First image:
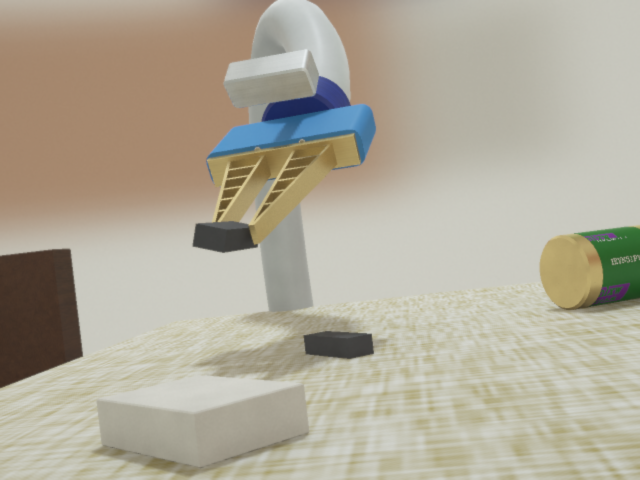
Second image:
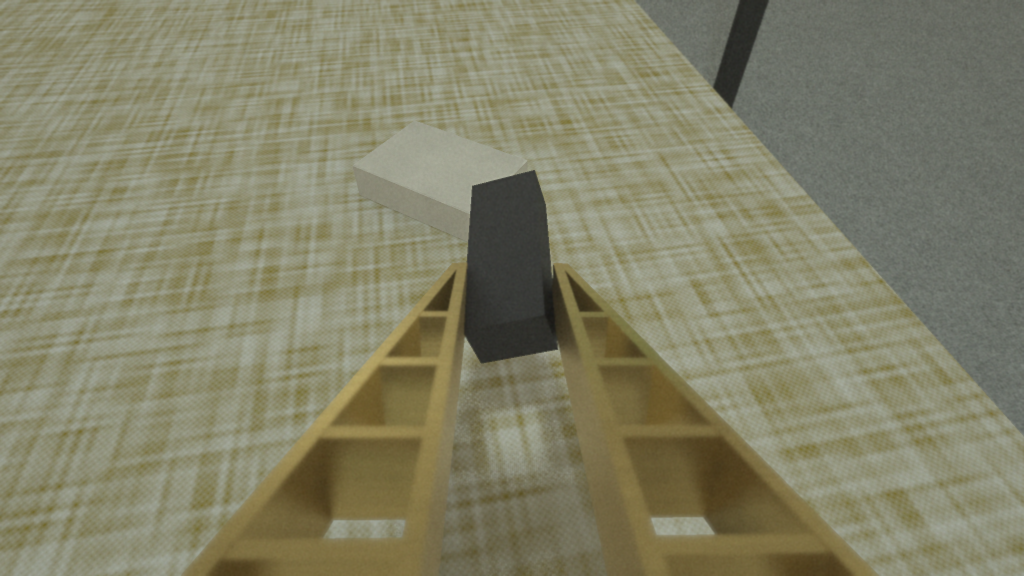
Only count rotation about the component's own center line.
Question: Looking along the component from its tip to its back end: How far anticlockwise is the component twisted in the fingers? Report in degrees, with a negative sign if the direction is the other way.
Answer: -18

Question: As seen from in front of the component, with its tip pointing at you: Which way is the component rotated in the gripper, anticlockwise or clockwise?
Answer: Clockwise
